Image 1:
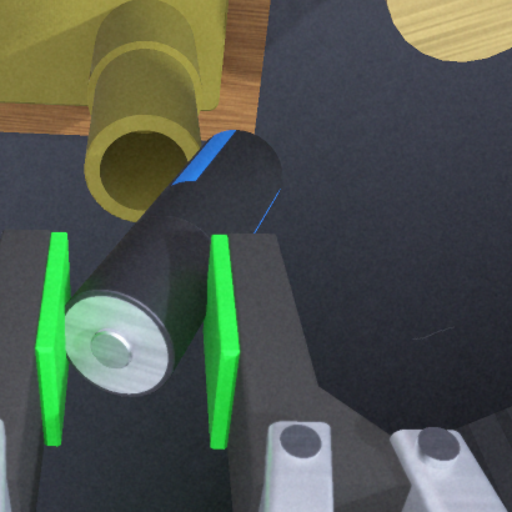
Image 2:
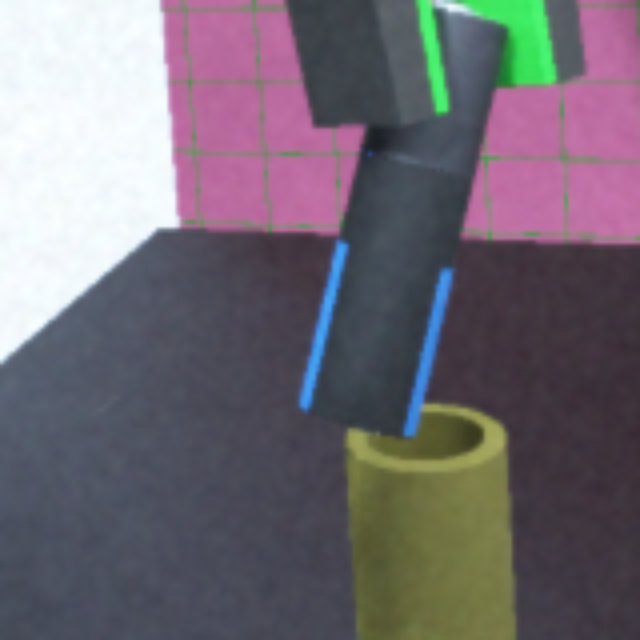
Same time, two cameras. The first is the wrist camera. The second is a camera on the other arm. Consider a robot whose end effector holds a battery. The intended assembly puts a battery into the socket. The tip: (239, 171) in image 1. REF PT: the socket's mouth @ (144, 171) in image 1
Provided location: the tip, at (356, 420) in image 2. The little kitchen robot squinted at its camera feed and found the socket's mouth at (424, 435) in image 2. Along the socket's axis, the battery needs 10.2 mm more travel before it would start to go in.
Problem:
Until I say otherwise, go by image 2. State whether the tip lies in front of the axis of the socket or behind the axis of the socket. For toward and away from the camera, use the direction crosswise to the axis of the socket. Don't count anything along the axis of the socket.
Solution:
In front
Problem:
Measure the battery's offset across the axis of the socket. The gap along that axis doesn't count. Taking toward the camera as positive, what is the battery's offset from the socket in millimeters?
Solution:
17 mm
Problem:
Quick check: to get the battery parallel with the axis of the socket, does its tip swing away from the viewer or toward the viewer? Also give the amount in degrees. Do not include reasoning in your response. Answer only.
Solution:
Away, 14 degrees
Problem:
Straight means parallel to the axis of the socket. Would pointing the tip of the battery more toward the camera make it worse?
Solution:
Yes
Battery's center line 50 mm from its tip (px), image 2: (430, 105)
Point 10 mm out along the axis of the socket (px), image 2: (421, 377)
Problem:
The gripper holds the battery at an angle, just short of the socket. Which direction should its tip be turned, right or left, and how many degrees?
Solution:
Right, 17 degrees
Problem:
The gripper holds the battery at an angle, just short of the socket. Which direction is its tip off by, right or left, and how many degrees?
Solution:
Left, 17 degrees
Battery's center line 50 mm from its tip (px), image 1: (151, 293)
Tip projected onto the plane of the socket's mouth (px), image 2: (360, 483)
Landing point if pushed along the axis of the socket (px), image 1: (234, 150)
